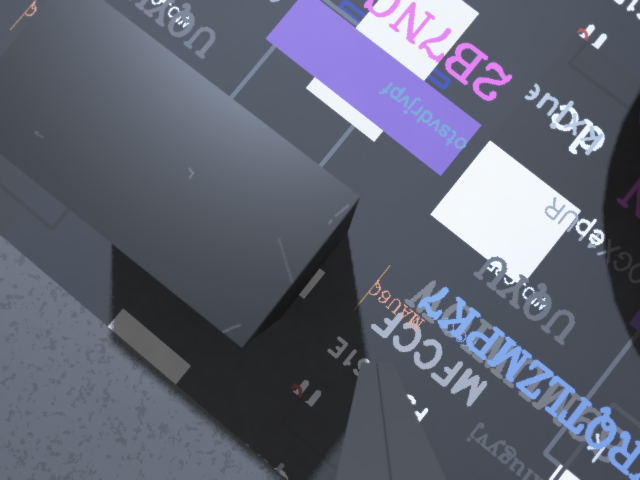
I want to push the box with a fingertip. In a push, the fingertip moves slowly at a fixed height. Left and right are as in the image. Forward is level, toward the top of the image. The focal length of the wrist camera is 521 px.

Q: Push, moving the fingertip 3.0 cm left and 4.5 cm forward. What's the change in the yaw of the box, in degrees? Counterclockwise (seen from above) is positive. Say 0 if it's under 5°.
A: 13

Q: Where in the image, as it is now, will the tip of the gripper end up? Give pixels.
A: (247, 194)

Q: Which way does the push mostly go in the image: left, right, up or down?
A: up
